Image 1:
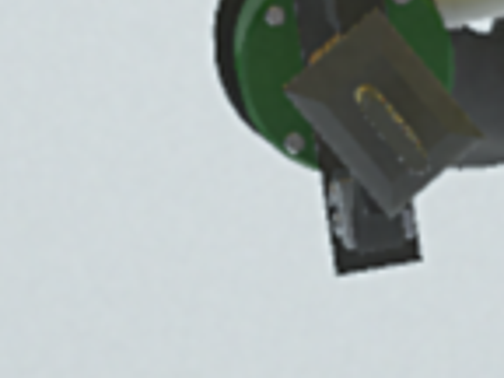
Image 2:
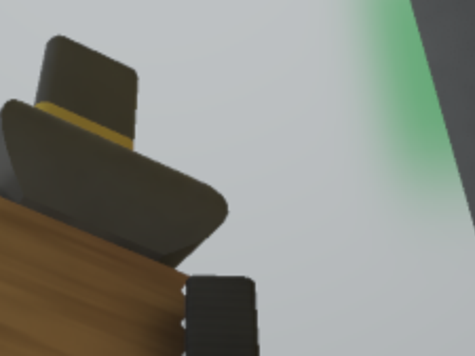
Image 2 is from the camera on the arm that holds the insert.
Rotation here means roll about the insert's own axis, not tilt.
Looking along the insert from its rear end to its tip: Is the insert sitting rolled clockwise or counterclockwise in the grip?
clockwise
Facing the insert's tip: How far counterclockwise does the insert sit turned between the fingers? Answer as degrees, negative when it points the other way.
31.5
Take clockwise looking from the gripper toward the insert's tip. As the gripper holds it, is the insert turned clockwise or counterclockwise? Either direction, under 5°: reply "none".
clockwise
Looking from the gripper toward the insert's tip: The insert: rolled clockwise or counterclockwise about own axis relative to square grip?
clockwise
